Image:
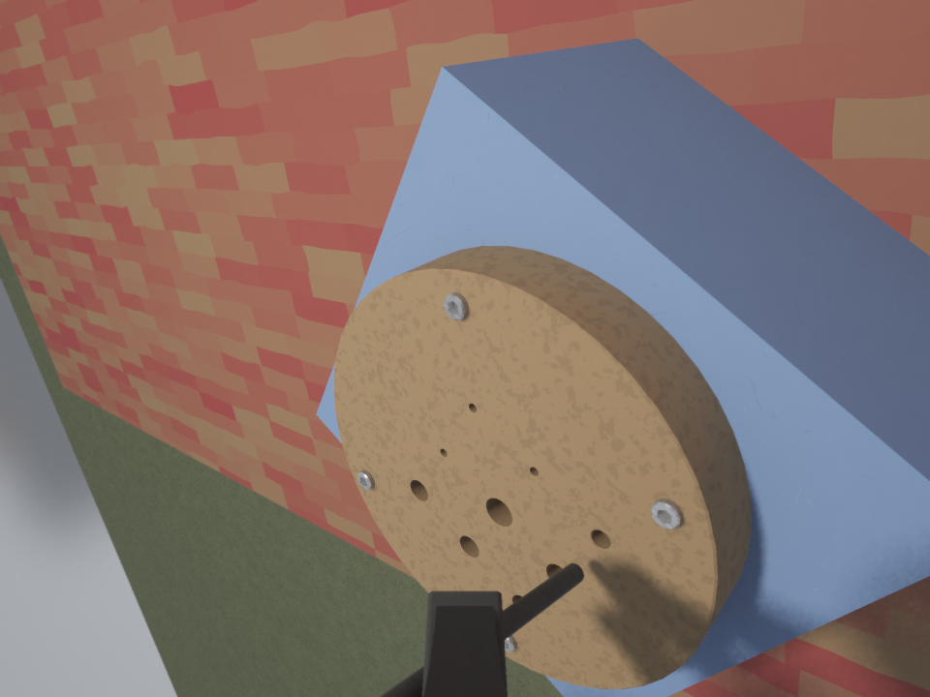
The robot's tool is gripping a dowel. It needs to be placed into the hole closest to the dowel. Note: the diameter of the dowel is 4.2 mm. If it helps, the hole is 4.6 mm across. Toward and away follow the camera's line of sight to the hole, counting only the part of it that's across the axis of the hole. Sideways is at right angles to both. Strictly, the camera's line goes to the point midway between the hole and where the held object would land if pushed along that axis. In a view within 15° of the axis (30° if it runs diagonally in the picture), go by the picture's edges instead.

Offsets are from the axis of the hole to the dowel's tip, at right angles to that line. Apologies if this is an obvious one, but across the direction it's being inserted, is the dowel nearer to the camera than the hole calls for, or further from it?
further

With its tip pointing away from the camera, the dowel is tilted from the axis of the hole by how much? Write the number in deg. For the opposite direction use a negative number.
16.8

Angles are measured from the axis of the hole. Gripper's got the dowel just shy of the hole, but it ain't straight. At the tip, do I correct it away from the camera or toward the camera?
Toward
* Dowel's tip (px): (574, 573)
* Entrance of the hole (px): (600, 539)
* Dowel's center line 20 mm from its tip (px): (522, 611)
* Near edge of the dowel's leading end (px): (580, 567)
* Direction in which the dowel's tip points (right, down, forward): [0.61, -0.09, 0.79]

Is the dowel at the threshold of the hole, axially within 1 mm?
No
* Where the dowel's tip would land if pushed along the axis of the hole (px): (592, 553)
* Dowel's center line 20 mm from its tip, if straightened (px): (517, 637)
